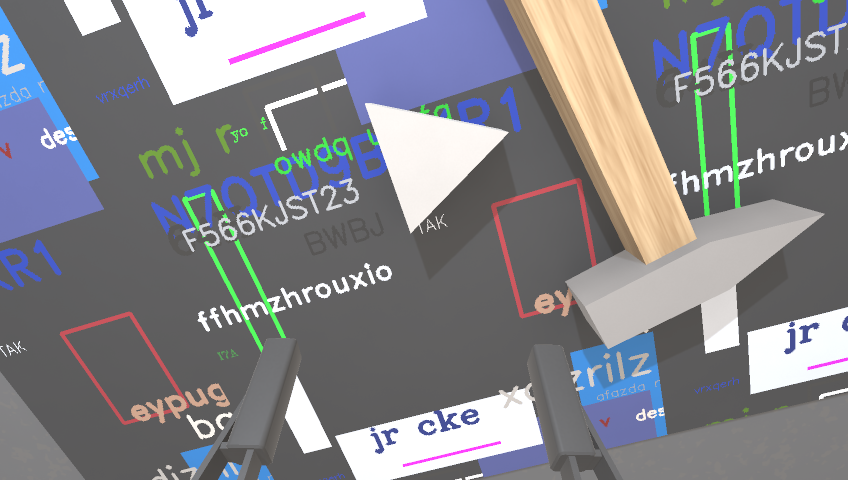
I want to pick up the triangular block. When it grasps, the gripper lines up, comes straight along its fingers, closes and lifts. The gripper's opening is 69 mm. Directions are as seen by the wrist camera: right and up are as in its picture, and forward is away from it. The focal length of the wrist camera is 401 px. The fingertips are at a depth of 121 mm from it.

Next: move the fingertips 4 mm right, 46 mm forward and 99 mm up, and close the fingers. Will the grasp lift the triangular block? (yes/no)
no

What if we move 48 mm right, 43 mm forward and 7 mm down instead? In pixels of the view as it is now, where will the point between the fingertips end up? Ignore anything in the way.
(533, 338)

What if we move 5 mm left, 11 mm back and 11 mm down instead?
(396, 402)

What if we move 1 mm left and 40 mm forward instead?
(415, 323)

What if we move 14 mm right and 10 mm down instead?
(462, 382)
